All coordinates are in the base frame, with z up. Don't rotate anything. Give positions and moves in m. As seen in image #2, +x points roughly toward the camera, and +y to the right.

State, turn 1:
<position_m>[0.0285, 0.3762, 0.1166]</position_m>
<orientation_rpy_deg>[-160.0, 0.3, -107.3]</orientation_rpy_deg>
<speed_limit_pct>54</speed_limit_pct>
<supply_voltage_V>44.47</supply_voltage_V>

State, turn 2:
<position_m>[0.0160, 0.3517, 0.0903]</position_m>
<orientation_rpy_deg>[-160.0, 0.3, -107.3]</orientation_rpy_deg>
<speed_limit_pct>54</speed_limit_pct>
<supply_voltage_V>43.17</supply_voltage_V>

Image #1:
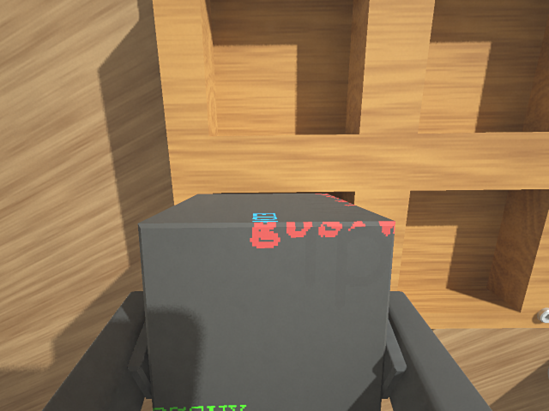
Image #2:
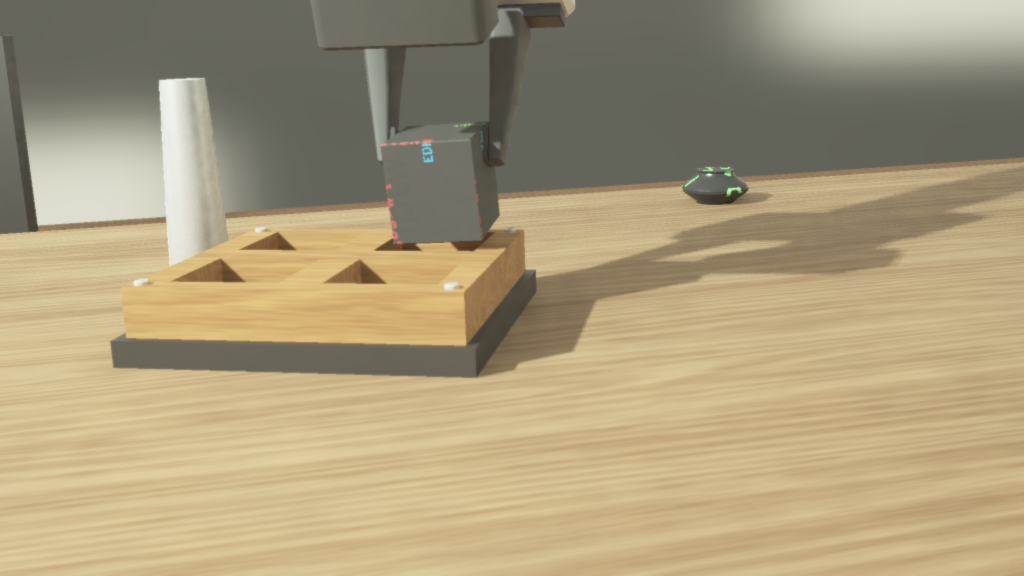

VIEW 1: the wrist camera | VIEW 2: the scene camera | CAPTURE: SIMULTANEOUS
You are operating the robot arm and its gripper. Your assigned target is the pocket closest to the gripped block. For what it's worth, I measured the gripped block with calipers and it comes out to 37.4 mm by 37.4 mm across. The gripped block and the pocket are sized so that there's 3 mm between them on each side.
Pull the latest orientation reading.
[-160.0, 0.3, -107.3]

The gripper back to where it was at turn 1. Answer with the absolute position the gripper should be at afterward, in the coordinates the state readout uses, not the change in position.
[0.0285, 0.3762, 0.1166]
